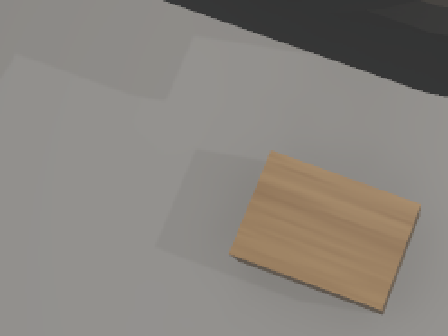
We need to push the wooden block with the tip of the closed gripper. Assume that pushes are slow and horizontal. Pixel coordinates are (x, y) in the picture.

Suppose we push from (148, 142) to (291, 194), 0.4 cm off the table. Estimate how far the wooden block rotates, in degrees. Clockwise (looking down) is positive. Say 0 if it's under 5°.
7
